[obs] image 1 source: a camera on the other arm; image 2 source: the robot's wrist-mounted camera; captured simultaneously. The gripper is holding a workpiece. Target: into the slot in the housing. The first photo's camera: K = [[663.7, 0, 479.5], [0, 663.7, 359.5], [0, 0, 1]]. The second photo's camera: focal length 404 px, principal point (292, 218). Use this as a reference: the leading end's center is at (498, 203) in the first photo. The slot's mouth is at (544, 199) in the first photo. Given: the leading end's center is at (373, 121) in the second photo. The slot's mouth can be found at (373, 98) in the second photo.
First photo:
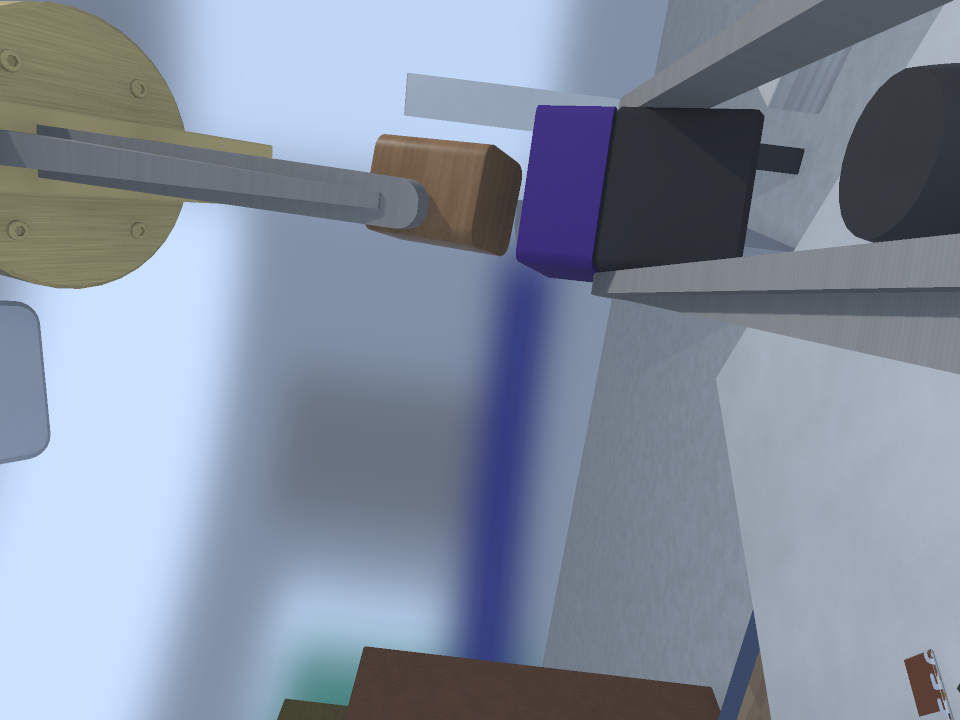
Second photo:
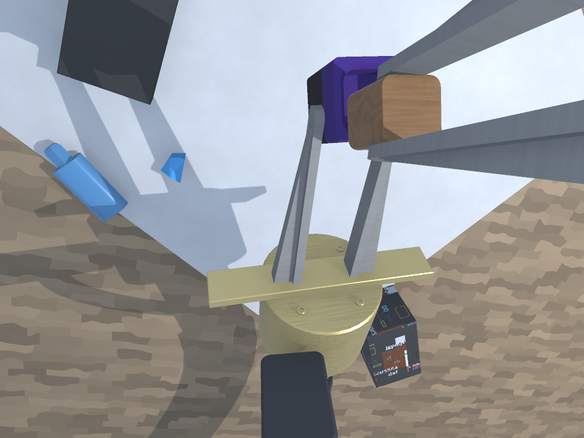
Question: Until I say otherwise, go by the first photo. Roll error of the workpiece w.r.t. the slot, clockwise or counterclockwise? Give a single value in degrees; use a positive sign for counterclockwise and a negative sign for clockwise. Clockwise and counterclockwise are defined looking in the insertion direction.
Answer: -1.7
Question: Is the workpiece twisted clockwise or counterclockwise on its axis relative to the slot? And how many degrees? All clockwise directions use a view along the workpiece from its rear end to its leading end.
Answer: 1.7° clockwise
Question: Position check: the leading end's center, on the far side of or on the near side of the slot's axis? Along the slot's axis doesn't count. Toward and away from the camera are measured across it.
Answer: Near side
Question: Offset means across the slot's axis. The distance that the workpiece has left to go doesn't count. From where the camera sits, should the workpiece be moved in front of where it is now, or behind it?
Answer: behind
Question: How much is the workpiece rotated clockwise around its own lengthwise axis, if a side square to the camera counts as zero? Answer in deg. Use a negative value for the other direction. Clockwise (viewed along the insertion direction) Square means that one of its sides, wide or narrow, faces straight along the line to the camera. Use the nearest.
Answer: -8.6
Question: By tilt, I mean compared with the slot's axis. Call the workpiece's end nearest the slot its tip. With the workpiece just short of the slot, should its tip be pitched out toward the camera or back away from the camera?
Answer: Back away from the camera
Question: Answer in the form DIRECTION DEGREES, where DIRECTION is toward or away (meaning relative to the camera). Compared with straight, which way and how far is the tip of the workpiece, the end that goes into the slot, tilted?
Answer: toward 4.8
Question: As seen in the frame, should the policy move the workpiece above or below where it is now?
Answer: Above
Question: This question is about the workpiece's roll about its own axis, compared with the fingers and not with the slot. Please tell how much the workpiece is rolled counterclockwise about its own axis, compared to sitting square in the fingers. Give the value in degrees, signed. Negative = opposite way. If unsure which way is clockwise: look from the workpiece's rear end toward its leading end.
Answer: 9.5
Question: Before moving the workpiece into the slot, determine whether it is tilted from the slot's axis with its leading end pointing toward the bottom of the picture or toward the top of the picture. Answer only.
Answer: Down
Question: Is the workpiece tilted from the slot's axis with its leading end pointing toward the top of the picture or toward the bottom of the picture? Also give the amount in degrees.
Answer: 3.2° down
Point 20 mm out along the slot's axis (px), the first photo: (453, 193)
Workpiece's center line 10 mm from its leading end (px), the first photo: (452, 197)
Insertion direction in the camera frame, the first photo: [0.93, 0.15, -0.33]
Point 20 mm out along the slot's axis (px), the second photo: (399, 90)
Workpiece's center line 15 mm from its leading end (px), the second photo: (396, 114)
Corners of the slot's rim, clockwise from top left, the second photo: (344, 68), (400, 67), (401, 127), (346, 130)
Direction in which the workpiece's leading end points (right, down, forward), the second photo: [-0.27, -0.08, 0.96]
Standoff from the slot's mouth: 7 mm
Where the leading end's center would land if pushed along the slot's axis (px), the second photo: (365, 122)
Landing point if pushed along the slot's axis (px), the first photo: (532, 206)
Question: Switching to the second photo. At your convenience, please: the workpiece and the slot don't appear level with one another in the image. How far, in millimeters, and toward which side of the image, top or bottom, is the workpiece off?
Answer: Toward the bottom, 7 mm
